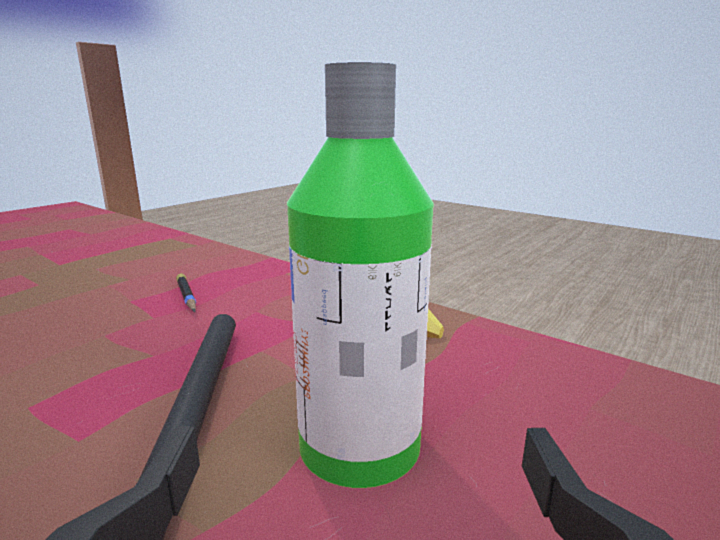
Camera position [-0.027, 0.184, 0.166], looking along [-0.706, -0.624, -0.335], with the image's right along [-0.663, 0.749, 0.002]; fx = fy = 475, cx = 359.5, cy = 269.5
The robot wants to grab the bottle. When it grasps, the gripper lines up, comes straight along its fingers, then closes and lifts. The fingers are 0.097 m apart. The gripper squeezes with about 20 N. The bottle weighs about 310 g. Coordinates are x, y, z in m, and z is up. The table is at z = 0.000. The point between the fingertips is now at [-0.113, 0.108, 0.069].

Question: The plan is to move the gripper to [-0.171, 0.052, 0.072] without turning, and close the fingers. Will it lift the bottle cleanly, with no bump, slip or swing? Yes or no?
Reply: Yes

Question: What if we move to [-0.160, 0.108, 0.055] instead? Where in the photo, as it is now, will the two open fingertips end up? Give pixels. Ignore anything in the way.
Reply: [313, 414] and [571, 415]

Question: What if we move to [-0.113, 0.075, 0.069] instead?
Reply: [146, 402] and [430, 402]

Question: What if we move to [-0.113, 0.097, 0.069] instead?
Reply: [180, 430] and [491, 431]

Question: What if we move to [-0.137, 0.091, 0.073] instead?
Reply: [232, 382] and [508, 383]

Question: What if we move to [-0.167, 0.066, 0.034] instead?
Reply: [264, 408] and [476, 409]

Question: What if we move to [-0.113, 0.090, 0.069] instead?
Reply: [168, 421] and [471, 422]

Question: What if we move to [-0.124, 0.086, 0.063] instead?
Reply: [194, 416] and [474, 417]
